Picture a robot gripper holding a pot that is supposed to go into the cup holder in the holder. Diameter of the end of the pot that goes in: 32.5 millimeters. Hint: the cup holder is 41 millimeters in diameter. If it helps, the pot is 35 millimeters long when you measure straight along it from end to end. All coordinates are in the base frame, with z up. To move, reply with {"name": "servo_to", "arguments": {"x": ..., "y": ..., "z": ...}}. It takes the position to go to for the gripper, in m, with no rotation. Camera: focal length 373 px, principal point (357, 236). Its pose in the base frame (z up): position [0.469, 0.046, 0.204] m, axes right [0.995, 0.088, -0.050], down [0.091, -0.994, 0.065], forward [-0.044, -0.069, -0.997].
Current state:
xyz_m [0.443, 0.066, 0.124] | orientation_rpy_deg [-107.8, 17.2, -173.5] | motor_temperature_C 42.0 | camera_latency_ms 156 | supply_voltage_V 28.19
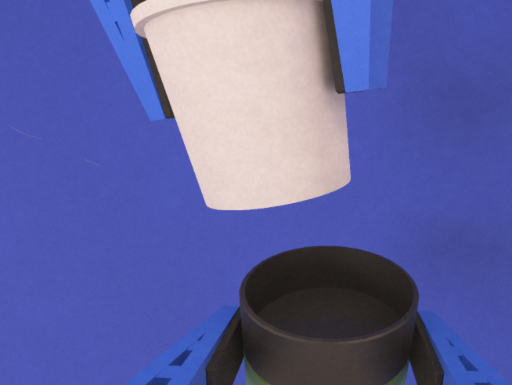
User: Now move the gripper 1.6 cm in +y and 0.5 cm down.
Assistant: {"name": "servo_to", "arguments": {"x": 0.443, "y": 0.082, "z": 0.119}}
